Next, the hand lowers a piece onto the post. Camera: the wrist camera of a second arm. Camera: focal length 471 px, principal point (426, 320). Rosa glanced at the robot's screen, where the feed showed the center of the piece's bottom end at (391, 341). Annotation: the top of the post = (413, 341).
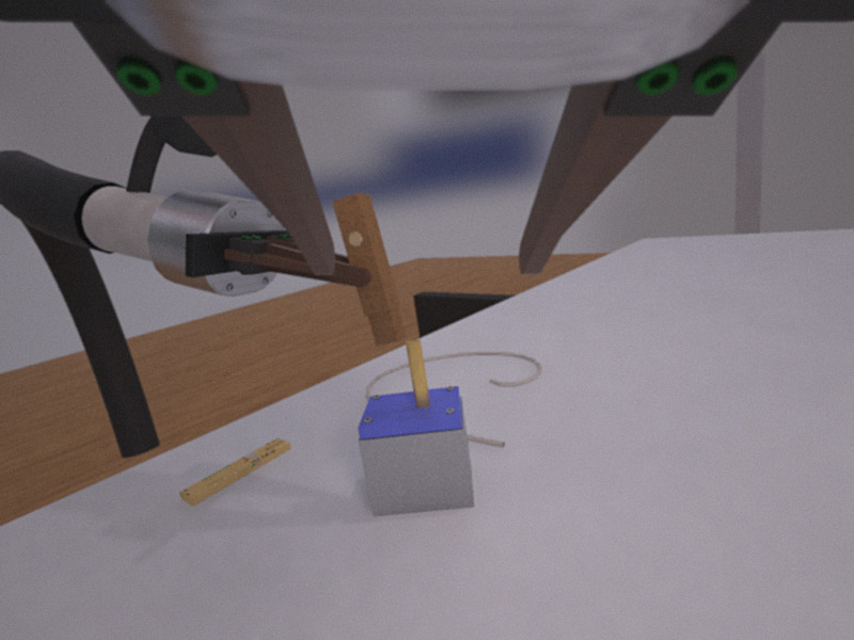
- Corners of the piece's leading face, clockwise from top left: (375, 346), (384, 341), (406, 336), (398, 341)
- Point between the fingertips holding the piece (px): (376, 277)
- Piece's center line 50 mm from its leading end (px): (368, 259)
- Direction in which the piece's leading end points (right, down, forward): [0.26, 0.96, 0.11]
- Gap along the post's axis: 2.5 mm
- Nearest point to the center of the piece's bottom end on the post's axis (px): (412, 337)
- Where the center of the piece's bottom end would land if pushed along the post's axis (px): (391, 345)

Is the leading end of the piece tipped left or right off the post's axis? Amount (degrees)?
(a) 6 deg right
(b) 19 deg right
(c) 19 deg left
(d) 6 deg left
a

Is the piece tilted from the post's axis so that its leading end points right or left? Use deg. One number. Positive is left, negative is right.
-6

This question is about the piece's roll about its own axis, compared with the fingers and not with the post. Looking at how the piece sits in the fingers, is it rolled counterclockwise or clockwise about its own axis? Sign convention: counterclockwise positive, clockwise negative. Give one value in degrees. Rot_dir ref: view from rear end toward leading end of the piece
0

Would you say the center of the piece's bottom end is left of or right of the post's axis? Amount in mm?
Left, 12.7 mm

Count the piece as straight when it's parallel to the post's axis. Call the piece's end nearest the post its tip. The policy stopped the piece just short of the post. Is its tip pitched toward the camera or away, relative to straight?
Its tip is pitched toward the camera.

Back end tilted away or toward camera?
away

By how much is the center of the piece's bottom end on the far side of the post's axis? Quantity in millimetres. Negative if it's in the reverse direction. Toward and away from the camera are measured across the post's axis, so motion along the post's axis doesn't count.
-0.7

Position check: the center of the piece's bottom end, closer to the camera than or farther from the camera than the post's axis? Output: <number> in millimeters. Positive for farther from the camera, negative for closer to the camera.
-0.7

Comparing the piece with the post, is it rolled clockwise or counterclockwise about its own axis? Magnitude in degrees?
Clockwise, 16 deg

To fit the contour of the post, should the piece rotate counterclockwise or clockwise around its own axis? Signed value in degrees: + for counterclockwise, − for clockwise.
16
